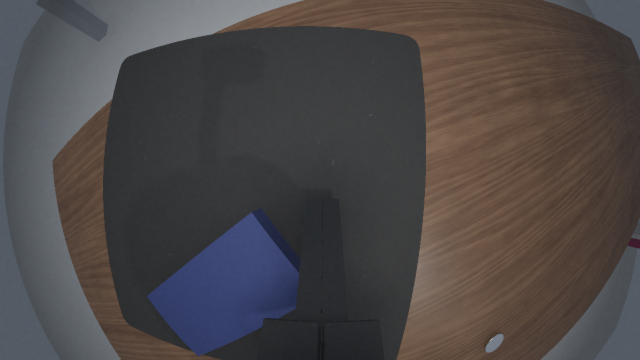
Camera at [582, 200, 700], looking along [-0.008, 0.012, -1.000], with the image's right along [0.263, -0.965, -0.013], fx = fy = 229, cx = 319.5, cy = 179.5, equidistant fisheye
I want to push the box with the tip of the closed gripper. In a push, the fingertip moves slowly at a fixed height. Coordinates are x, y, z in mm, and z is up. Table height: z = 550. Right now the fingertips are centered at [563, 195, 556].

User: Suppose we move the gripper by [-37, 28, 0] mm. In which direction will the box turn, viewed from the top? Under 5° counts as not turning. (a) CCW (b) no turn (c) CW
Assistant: b

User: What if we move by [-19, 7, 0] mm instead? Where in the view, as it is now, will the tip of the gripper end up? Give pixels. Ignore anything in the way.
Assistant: [304, 234]

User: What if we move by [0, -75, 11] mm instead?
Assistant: [433, 238]

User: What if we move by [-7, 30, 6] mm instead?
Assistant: [272, 208]
